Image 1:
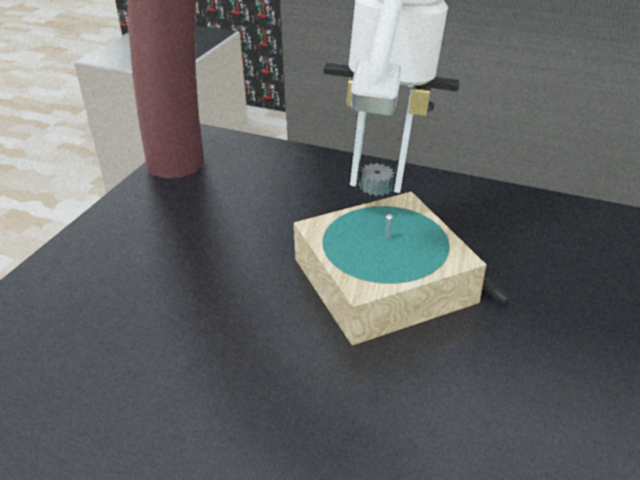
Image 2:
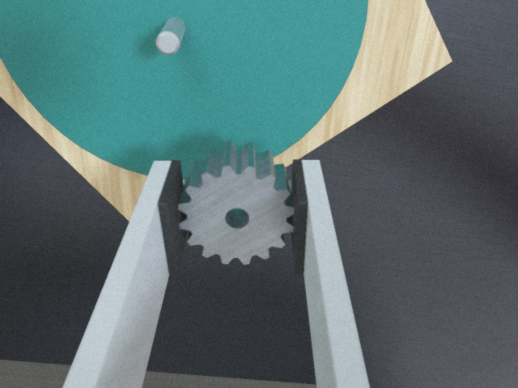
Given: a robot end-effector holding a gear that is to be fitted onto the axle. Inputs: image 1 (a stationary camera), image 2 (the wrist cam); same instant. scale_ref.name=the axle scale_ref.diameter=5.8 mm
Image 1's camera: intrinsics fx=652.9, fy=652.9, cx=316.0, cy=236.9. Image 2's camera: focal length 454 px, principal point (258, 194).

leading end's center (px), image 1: (375, 186)
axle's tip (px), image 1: (389, 215)
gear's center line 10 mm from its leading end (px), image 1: (376, 177)
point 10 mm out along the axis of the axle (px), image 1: (390, 206)
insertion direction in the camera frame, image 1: [0.02, 0.80, 0.60]
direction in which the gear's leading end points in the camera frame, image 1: [-0.03, 0.79, 0.61]
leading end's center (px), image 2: (238, 190)
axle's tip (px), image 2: (167, 44)
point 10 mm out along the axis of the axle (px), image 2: (163, 53)
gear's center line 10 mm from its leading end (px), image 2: (237, 208)
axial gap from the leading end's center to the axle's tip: 2.4 mm
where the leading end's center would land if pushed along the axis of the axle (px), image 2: (237, 186)
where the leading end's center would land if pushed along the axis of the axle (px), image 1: (375, 188)

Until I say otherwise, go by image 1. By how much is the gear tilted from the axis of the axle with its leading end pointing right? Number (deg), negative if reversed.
-3

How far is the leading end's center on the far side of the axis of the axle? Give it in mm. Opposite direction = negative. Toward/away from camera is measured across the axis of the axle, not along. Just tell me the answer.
42.8

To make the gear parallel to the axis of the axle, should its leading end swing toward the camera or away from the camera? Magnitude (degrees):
0°

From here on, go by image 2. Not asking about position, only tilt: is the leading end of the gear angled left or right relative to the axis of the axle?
right

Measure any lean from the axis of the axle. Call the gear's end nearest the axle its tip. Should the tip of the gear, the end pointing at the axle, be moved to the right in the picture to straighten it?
No
